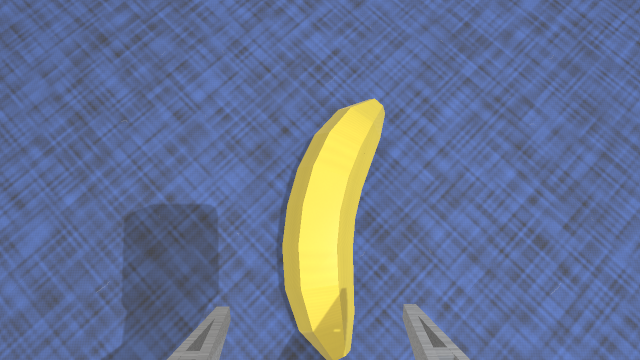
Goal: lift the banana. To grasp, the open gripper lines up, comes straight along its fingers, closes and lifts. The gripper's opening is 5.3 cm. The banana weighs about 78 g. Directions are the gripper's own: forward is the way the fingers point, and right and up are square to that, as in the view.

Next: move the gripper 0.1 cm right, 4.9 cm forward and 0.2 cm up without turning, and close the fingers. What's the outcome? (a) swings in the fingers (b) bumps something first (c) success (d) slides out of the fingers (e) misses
e

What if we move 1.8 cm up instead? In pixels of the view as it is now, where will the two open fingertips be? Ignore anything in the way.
(225, 262) and (407, 260)

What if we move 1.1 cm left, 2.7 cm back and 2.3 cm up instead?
(139, 304) and (388, 301)
